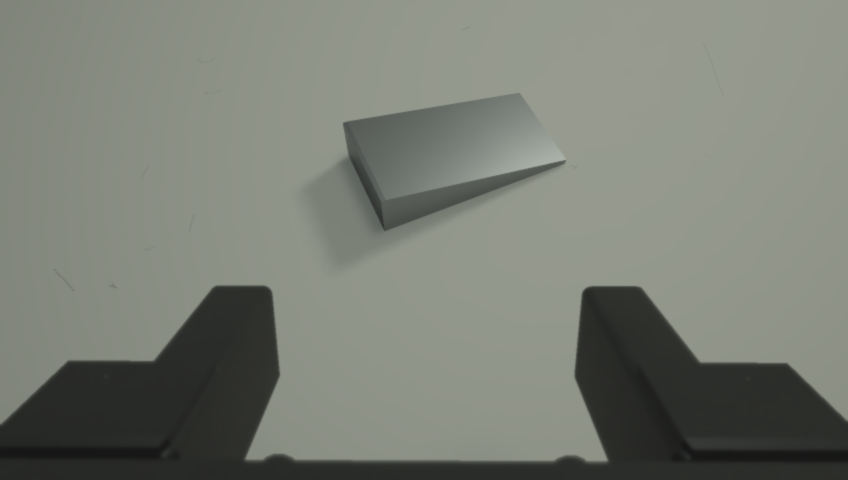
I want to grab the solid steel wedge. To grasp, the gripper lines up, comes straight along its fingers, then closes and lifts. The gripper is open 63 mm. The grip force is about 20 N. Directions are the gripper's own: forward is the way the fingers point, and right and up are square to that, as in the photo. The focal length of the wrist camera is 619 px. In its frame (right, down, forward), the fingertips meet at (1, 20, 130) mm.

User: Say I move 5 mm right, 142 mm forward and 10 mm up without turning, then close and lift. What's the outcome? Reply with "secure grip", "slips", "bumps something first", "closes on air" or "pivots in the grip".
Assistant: bumps something first
